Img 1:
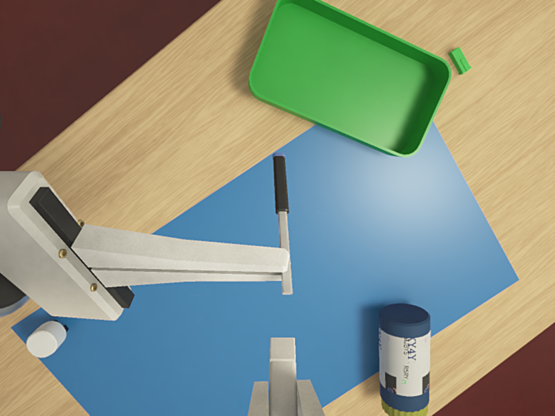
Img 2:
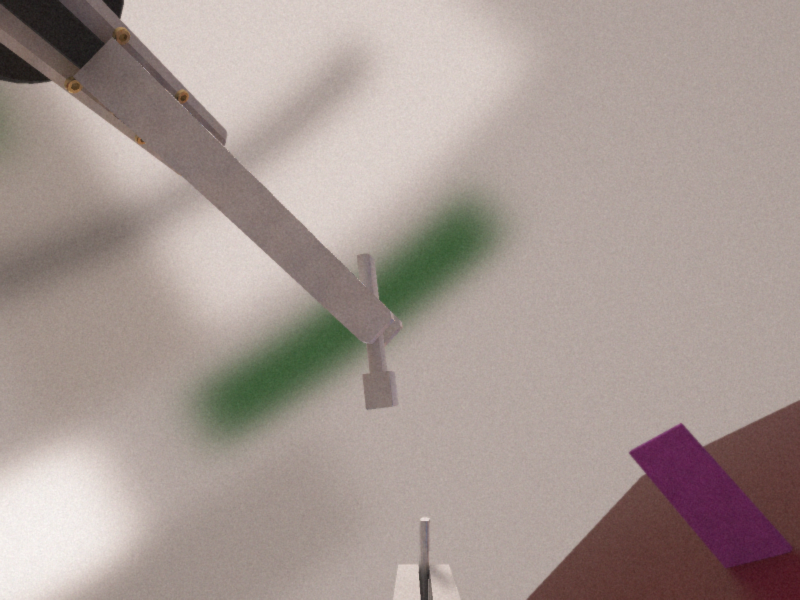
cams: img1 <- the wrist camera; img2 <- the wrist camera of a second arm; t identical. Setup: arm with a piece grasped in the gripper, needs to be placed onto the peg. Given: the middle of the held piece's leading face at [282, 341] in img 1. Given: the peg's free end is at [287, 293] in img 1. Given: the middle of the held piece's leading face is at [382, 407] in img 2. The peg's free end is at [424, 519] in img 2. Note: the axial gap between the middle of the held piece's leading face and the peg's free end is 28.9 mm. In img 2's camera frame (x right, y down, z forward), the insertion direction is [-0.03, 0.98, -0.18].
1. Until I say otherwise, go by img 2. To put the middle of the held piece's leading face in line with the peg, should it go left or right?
right
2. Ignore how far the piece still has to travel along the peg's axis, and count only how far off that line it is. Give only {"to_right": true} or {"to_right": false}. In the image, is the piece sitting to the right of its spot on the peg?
{"to_right": false}
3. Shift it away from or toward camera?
Away
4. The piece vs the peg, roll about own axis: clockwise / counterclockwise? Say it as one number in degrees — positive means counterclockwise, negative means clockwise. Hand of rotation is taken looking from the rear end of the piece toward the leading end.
0
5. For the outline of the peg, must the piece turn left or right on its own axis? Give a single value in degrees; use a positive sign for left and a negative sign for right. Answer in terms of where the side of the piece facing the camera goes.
0
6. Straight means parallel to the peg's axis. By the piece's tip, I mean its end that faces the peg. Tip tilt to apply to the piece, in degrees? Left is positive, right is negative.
+9°
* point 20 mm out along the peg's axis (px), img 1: [289, 332]
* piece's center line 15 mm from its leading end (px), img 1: [282, 377]
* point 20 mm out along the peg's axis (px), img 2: [426, 442]
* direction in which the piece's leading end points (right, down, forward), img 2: [0.12, 0.98, -0.16]
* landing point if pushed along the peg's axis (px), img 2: [379, 519]
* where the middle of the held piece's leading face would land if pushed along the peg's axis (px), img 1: [279, 281]
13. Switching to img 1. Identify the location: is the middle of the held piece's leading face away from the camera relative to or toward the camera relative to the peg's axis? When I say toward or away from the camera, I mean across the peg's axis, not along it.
toward
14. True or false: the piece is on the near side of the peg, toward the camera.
True
